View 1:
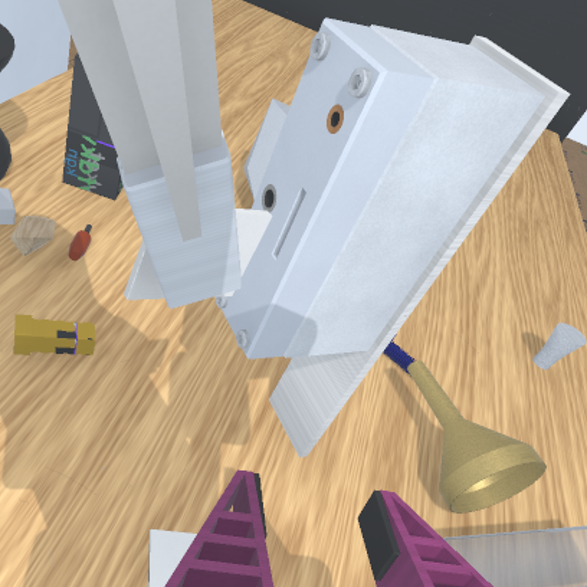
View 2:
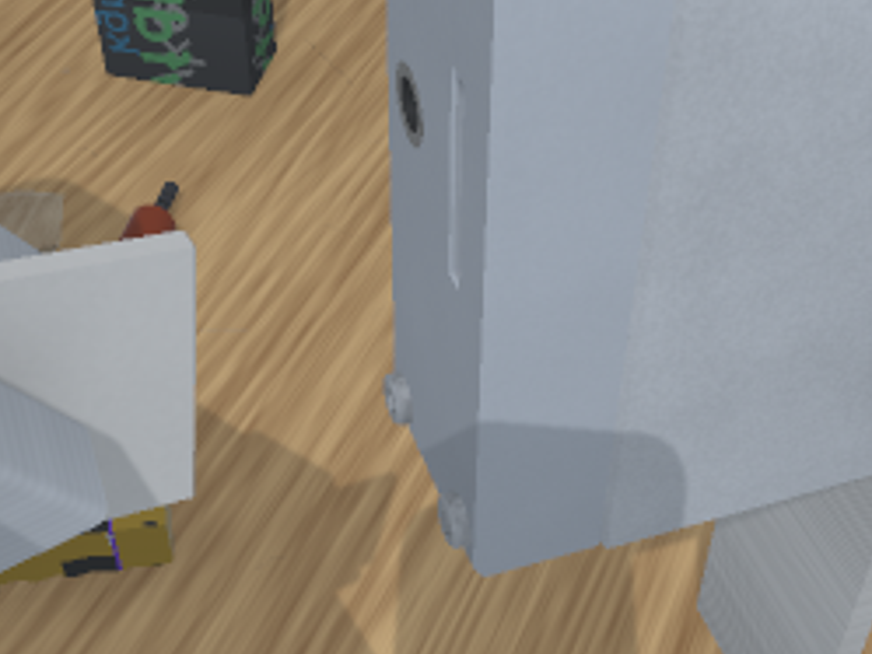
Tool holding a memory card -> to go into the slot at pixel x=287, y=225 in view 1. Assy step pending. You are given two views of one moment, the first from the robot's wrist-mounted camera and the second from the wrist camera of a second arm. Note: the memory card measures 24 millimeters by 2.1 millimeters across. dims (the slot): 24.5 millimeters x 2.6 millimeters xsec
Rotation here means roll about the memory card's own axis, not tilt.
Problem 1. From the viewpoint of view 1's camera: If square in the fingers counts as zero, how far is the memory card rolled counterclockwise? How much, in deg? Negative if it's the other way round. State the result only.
19.7
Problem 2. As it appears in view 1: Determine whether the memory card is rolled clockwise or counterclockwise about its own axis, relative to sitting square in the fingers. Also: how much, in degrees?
counterclockwise, 19.7°
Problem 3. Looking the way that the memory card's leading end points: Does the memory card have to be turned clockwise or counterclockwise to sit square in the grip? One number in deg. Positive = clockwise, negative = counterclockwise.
19.7
